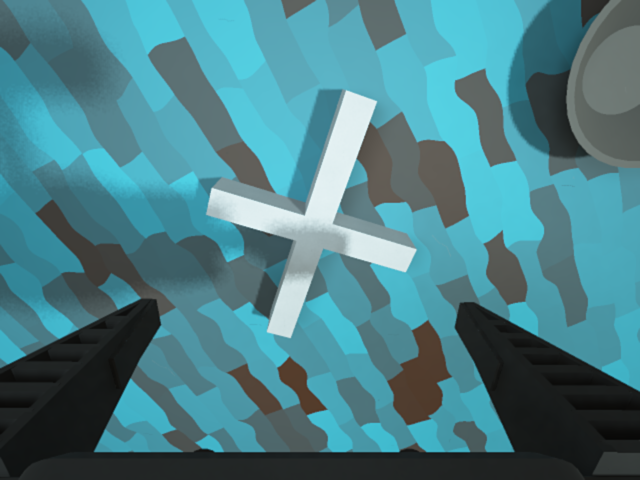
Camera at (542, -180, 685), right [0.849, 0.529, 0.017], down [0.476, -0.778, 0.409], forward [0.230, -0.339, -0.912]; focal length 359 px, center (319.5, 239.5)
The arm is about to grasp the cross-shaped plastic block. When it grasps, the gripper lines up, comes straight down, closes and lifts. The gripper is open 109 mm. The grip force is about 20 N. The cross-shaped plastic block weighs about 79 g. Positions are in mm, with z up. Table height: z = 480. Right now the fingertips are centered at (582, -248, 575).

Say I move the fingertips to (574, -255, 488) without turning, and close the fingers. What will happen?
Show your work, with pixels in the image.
Open fingertips: (199, 226) and (384, 229)
Their height above the table: 8 mm
Way in: a finger hits the cross-shaped plastic block at (391, 241).
Answer: A finger hits the cross-shaped plastic block on the way in.

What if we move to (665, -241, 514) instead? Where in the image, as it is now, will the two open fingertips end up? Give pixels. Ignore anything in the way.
(346, 302) and (535, 304)

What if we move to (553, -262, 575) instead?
(67, 304) and (371, 308)

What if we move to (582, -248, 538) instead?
(191, 263) and (427, 266)

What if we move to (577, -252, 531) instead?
(182, 258) and (409, 261)

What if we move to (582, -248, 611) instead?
(106, 389) and (503, 391)

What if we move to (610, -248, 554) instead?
(239, 310) and (486, 312)

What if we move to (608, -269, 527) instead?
(226, 306) and (432, 309)

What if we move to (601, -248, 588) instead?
(197, 357) and (511, 359)
